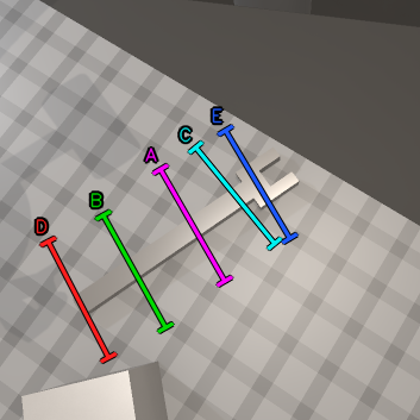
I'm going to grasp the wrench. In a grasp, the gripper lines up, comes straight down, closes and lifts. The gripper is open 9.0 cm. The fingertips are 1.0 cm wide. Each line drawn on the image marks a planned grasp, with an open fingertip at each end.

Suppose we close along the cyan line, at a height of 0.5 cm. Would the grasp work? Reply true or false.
true
